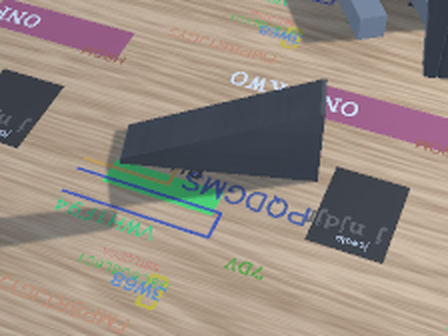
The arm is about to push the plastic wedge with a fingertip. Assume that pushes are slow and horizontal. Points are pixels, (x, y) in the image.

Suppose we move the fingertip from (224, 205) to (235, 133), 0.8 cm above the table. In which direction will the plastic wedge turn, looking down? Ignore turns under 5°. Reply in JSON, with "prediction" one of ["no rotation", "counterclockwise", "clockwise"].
{"prediction": "clockwise"}
